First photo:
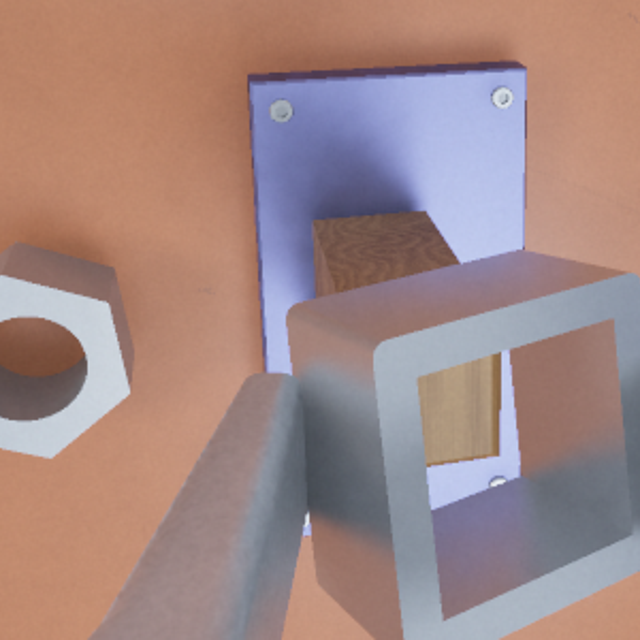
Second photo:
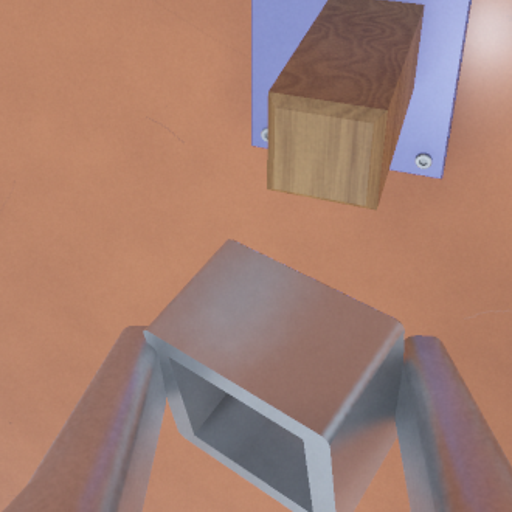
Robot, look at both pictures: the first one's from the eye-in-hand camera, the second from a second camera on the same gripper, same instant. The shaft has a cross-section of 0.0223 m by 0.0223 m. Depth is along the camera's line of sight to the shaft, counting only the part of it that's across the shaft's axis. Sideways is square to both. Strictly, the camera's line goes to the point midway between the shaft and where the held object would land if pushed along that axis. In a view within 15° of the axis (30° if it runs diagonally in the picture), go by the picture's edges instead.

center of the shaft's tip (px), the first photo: [432, 407]
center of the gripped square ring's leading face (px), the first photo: [428, 409]
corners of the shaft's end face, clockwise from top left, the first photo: [369, 359], [492, 344], [491, 453], [372, 471]
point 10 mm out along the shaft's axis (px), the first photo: [448, 444]
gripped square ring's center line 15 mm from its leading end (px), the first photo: [500, 445]
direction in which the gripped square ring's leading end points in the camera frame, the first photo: [-0.54, -0.02, 0.84]
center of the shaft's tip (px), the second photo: [321, 157]
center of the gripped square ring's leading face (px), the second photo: [315, 336]
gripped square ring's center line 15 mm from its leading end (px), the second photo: [263, 407]
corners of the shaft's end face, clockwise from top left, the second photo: [275, 107], [373, 123], [365, 206], [273, 188]
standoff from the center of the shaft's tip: 28 mm
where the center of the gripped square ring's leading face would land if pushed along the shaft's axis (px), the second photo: [350, 234]
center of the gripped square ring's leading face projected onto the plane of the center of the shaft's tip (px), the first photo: [385, 309]
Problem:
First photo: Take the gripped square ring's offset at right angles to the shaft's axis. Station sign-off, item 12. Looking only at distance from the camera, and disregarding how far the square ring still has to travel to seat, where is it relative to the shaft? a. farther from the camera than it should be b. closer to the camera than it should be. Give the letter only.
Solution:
b
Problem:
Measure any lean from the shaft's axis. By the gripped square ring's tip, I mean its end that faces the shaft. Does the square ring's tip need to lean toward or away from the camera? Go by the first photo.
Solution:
It needs to lean toward the camera.
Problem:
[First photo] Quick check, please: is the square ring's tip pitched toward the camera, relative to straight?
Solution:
No
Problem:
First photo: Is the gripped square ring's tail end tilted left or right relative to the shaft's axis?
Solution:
right
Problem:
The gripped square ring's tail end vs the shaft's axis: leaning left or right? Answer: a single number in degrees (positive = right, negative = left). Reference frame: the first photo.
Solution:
21
